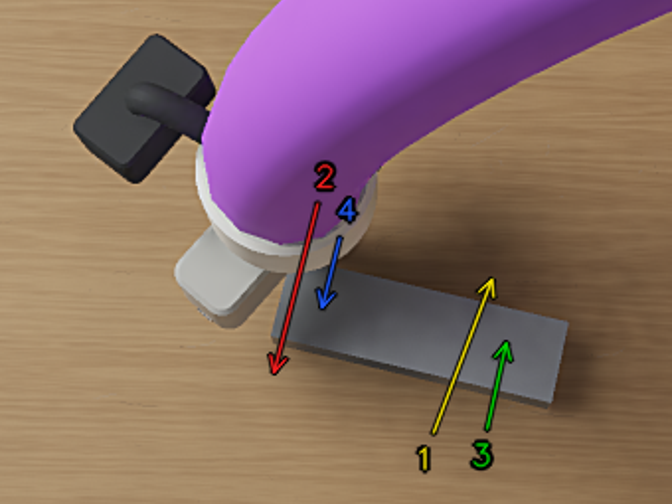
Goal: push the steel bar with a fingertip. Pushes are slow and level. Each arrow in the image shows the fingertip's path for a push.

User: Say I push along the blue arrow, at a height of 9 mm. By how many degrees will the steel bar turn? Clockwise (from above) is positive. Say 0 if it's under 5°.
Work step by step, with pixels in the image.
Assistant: The push goes from (339, 237) to (322, 307).
In the image, it goes mostly down.
The center of mass is at (419, 333).
The push's line passes left of the center of mass.
Pushing down, left of the center of mass, turns it counterclockwise.
Answer: -19
